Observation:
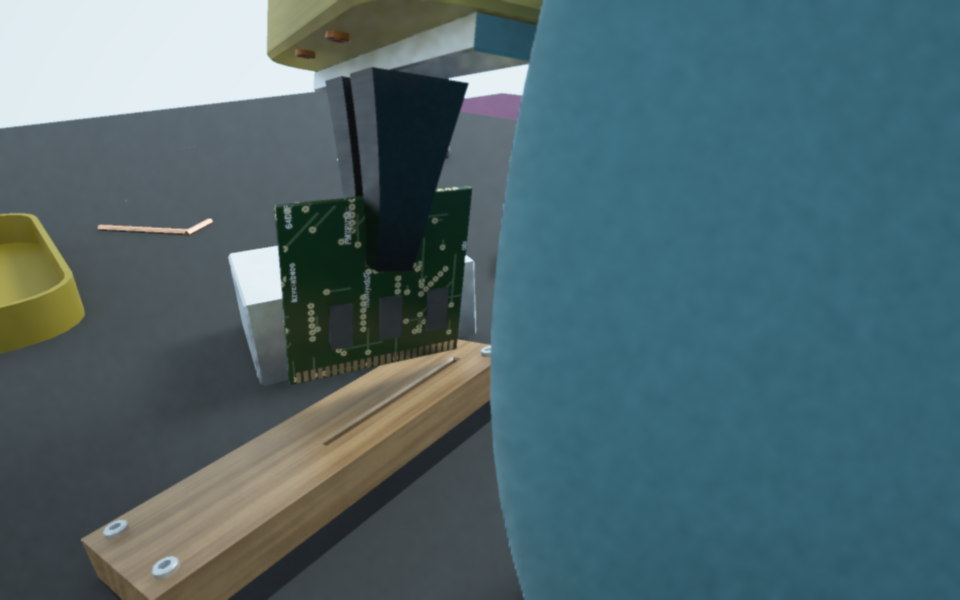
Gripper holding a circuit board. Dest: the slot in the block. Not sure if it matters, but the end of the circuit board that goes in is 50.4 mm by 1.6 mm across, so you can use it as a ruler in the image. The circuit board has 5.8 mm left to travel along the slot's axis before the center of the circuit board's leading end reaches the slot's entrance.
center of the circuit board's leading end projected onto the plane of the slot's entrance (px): x=381, y=382
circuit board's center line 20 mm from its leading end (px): x=378, y=307
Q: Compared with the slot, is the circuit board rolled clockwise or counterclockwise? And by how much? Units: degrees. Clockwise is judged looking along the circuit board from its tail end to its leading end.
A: 25.1 degrees clockwise
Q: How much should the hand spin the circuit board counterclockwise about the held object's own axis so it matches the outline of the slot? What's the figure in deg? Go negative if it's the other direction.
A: +25.1
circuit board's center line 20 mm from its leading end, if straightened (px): x=362, y=301
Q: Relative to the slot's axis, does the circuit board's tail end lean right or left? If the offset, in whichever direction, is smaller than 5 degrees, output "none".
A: right
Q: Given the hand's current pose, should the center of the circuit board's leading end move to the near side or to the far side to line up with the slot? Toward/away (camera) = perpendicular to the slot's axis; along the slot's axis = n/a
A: near side
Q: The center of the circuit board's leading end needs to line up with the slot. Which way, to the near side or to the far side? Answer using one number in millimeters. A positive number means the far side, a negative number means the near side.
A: -11
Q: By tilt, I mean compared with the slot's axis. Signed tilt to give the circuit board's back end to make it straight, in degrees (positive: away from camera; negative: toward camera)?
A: +16.6°
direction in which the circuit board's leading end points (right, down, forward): [-0.10, 0.84, 0.54]
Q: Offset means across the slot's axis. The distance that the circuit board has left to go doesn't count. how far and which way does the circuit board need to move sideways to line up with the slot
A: 3 mm right
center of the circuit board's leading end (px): x=377, y=365
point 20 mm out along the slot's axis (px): x=381, y=330
